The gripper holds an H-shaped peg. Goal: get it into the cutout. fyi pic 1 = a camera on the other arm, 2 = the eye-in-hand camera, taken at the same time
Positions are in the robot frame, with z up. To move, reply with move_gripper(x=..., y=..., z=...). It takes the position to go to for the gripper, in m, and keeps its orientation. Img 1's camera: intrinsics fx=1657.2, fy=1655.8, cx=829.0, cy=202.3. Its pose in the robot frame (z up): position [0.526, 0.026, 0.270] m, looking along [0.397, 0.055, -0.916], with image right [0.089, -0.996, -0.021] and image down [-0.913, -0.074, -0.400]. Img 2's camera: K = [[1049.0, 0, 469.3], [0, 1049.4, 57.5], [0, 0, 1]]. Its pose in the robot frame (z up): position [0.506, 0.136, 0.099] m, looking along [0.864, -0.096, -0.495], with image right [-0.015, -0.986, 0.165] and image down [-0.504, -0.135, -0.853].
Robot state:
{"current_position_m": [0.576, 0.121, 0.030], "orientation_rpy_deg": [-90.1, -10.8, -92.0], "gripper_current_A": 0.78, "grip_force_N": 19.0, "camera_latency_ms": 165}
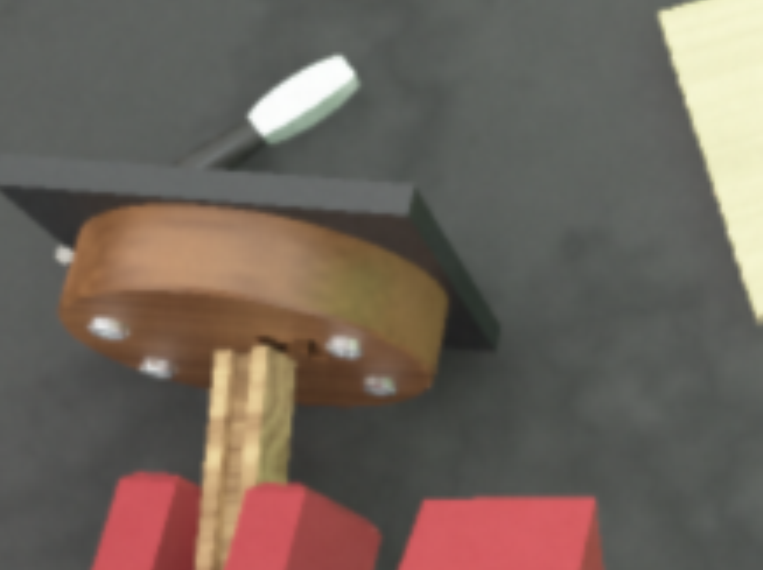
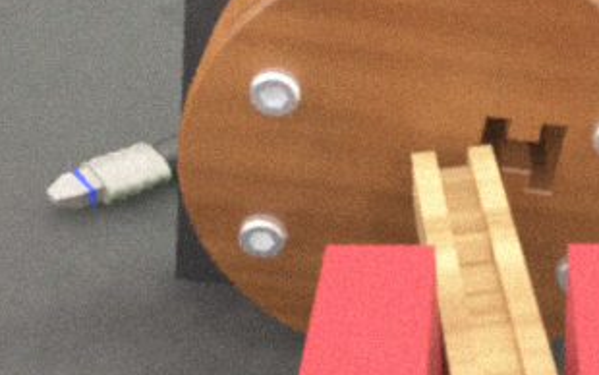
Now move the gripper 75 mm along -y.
move_gripper(x=0.576, y=0.046, z=0.030)
